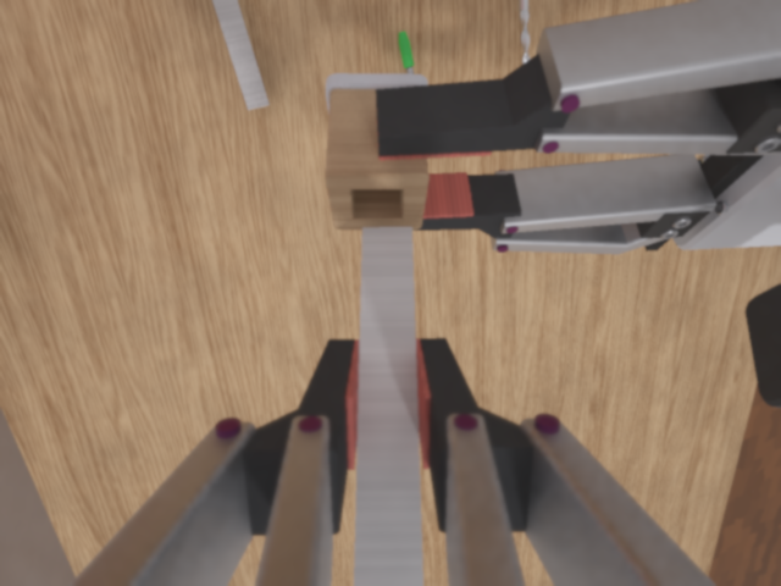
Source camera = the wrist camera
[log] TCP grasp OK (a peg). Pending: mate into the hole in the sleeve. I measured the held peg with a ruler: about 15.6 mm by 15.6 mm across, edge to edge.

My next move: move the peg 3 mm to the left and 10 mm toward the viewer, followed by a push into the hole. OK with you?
Yes. It's already straight, so go ahead.
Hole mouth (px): (377, 205)
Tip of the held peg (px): (387, 239)
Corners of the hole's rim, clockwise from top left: (350, 189), (403, 190), (401, 219), (353, 219)
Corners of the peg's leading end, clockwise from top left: (362, 227), (412, 227), (410, 251), (364, 251)
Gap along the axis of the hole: 7 mm
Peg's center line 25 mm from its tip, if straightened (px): (388, 311)
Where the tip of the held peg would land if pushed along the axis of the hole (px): (387, 222)
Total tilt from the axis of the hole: 0°
